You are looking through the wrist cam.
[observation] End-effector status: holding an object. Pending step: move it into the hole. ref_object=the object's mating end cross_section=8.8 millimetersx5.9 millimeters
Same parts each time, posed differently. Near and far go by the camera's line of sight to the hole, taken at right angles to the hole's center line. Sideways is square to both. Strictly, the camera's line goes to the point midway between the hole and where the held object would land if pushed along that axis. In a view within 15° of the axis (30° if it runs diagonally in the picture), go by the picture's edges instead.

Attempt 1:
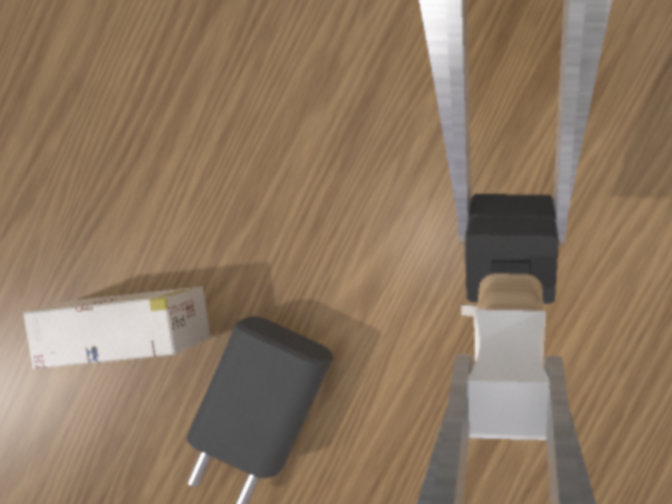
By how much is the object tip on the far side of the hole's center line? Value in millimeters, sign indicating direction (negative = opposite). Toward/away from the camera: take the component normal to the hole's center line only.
0
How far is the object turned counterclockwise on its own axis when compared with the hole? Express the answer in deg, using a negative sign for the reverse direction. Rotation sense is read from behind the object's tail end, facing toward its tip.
0.0
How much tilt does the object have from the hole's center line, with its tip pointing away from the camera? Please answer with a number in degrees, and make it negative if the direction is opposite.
0.0
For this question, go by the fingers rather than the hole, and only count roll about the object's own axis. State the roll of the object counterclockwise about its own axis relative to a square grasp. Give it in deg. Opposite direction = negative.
0.0
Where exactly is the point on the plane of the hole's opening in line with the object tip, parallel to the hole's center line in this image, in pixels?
[511, 271]

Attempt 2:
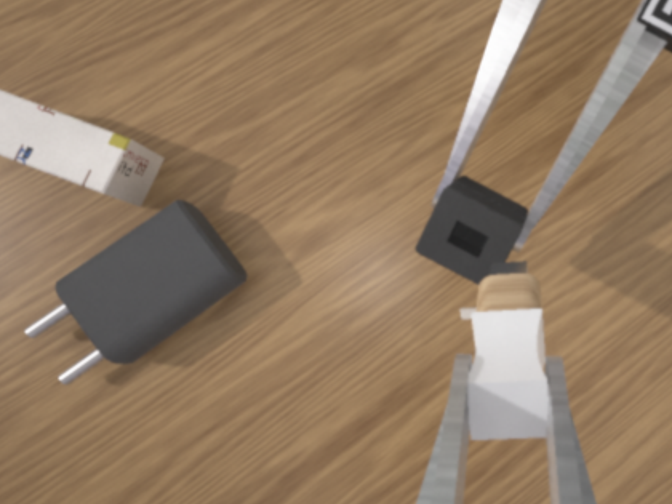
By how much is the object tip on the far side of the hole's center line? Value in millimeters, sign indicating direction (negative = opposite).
+1
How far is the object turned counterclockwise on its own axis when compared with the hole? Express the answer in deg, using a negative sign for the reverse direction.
+31.1
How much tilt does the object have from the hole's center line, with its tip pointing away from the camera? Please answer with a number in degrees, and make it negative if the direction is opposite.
-12.1
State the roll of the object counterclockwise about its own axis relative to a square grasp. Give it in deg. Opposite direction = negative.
+5.2
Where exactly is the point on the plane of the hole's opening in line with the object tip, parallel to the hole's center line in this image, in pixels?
[512, 264]

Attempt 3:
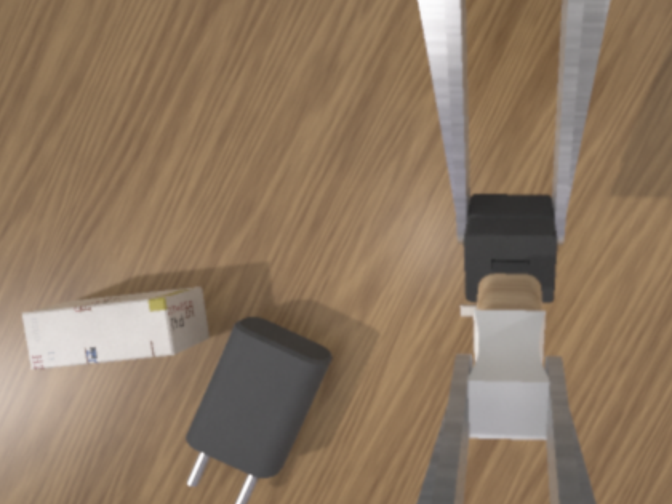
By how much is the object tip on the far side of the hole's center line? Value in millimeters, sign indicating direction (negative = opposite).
0
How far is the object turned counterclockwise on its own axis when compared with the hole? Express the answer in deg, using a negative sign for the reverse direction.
0.0
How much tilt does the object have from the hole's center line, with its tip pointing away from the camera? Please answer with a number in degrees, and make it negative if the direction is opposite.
0.0
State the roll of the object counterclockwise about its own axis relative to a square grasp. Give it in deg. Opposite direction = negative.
0.0
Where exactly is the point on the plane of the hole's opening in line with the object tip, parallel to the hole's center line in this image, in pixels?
[510, 270]

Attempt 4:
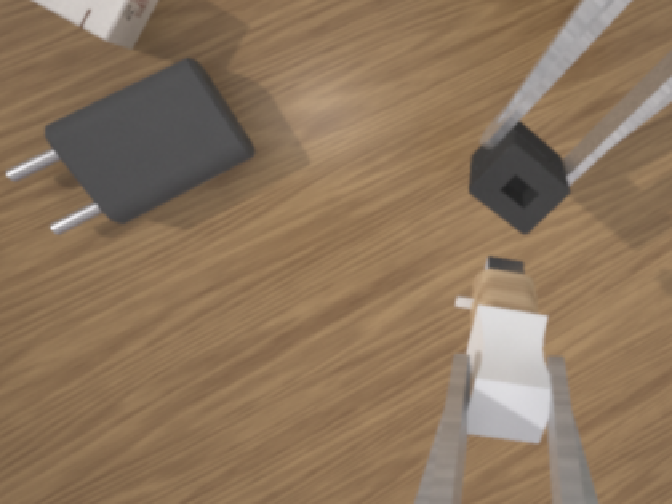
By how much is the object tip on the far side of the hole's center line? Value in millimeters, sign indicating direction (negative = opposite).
+6
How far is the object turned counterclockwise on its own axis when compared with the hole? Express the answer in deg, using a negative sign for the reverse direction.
+29.4
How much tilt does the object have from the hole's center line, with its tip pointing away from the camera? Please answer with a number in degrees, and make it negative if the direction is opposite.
+0.8
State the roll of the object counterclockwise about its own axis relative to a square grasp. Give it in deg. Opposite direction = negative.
-12.1
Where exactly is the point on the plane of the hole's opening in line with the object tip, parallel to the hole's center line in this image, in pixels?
[501, 212]

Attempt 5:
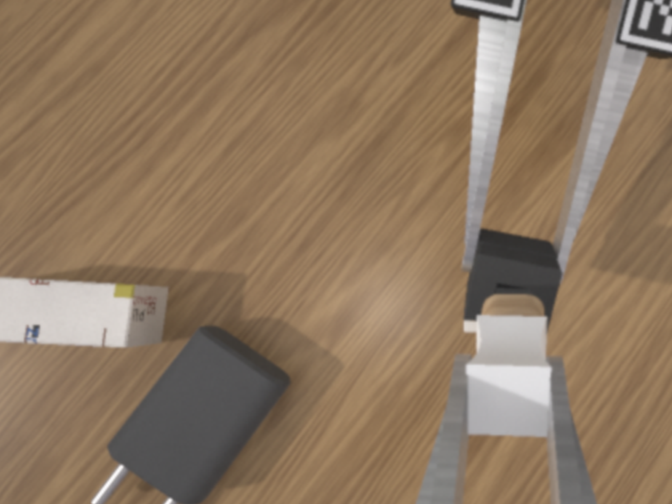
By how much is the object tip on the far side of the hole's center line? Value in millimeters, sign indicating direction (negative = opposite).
-1
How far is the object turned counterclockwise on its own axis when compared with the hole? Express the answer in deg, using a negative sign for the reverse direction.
+11.5
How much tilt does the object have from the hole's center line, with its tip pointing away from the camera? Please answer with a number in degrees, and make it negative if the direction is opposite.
+1.1
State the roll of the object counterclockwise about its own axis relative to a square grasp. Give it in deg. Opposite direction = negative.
+0.2
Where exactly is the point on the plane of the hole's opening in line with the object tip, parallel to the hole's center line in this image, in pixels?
[513, 292]
